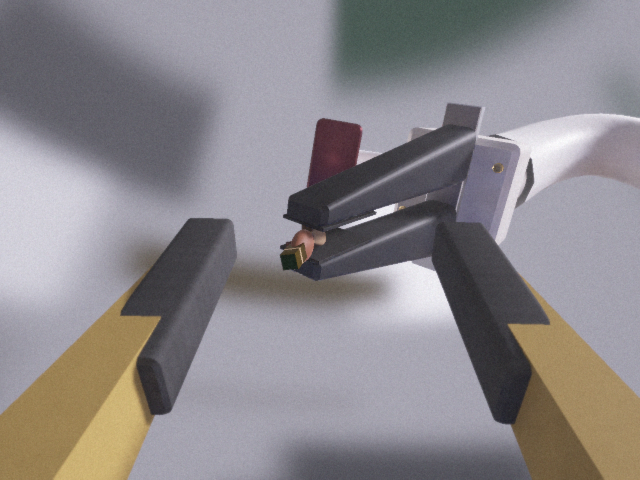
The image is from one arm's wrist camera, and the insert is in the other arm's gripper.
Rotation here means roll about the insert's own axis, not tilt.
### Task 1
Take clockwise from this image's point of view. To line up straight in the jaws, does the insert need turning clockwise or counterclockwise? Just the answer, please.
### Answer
clockwise
